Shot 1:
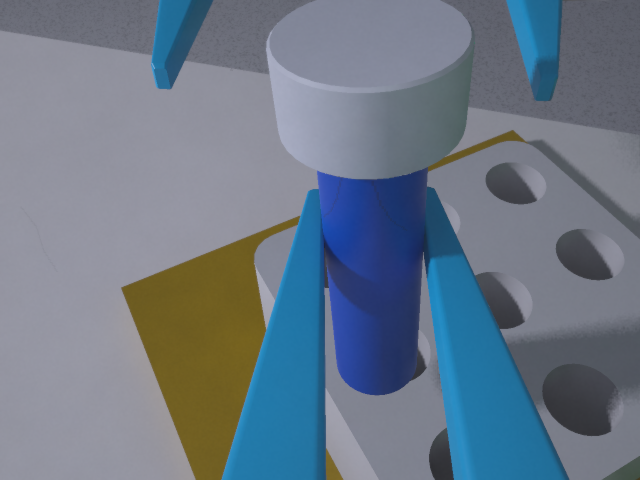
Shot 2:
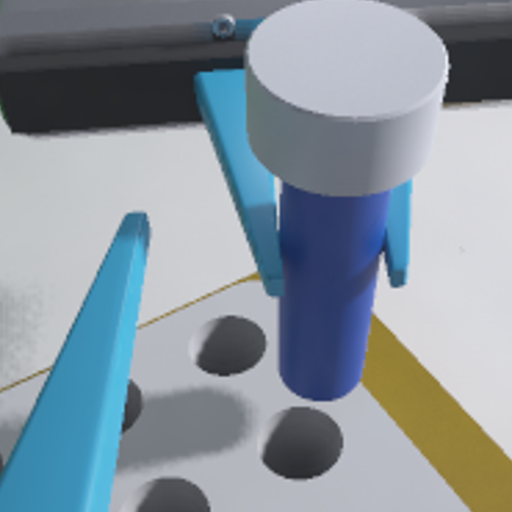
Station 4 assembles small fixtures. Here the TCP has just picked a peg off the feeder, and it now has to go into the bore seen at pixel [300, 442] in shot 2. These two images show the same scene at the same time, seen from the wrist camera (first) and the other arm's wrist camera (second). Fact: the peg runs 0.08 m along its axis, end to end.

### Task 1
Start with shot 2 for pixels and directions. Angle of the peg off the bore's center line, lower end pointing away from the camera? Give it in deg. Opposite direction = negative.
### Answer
5
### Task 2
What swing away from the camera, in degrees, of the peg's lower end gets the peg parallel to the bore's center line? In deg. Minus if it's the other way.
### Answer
-5
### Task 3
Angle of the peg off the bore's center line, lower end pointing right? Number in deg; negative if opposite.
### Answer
-3
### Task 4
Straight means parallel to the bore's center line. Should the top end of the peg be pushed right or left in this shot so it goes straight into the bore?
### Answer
Left.
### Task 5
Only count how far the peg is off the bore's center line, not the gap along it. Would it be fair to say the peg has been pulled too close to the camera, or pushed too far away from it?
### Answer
pushed
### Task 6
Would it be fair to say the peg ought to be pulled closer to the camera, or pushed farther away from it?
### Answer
pulled
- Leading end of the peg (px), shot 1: (376, 360)
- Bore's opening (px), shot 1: (393, 350)
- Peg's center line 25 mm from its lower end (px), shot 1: (374, 289)
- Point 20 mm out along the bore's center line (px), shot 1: (399, 306)
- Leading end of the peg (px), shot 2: (320, 364)
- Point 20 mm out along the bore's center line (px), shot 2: (297, 386)
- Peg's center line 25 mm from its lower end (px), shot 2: (326, 293)
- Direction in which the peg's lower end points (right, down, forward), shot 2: [-0.03, 0.63, 0.77]
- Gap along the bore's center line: 13.4 mm
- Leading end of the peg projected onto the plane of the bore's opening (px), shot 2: (321, 401)
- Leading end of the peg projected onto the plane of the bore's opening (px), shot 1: (374, 387)
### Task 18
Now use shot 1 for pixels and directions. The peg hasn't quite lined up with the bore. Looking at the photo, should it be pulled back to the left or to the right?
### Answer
It should be pulled back to the right.
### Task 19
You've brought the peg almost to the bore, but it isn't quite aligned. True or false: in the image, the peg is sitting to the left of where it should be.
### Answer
True
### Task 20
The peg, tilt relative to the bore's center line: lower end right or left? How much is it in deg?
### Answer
Right, 4°
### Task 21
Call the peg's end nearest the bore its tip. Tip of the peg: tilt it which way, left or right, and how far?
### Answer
4° to the left
